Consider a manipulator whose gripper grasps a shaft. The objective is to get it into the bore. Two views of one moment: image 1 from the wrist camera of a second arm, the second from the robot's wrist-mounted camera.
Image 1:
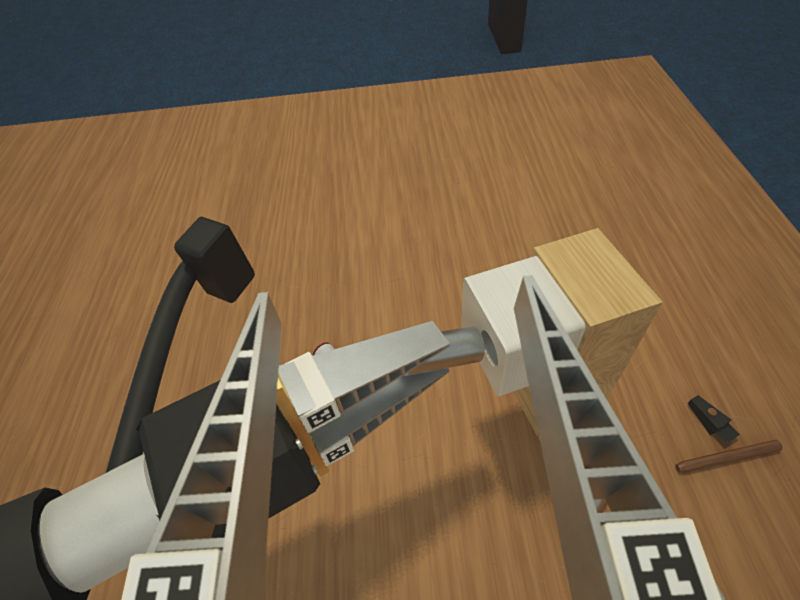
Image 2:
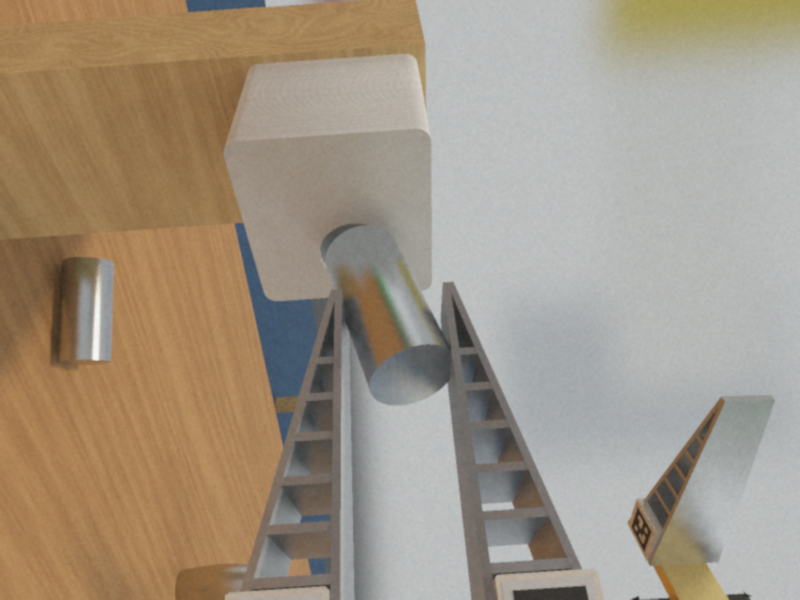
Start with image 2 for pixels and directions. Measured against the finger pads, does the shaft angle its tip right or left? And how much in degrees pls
15° left

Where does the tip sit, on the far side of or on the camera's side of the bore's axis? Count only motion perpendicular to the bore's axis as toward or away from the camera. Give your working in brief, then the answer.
Image 2: tip at (361, 255), bore at (357, 253)
Image 1: tip at (475, 344), bore at (489, 348)
Let g be the gap along the axis, d the offset away from image 2's camera, and s the offset to the right in image 2
s ≈ 1.2 mm
In image 2 it looks 0.7 mm out along the axis: 0.65 g + 0.76 d = 0.7
In image 1 it looks 6.6 mm out along the axis: 0.96 g - 0.11 d - 0.26 s = 6.6
Solving: g = 6.7 mm, d = -4.8 mm
Final answer: Camera's side

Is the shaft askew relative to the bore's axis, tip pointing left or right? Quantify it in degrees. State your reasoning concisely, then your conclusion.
Tip at (361, 255)
30 mm back along its center line: (394, 332)
If it were straight, that would be at (362, 337)
The difference has a component of 32.1 px right
At about 4.19 px/mm, that's 32.1 / 4.19 = 7.7 mm
Its back end leans asin(7.7 / 30) = 15° that way, so its tip points left
Final answer: 15° left

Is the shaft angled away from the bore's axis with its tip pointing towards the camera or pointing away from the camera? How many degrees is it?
1° away

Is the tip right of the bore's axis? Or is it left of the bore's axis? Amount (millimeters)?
1.2 mm right

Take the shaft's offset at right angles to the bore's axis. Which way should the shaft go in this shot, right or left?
It should go left.
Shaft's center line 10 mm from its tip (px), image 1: (459, 346)
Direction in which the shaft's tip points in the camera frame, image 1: [0.93, -0.12, 0.34]
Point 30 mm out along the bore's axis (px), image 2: (357, 330)
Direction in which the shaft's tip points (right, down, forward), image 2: [-0.30, -0.66, 0.68]
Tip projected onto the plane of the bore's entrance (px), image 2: (361, 240)
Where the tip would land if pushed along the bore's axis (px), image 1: (486, 340)

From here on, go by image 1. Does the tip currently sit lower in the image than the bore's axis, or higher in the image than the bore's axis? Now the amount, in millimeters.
4.8 mm higher

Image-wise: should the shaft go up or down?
Down
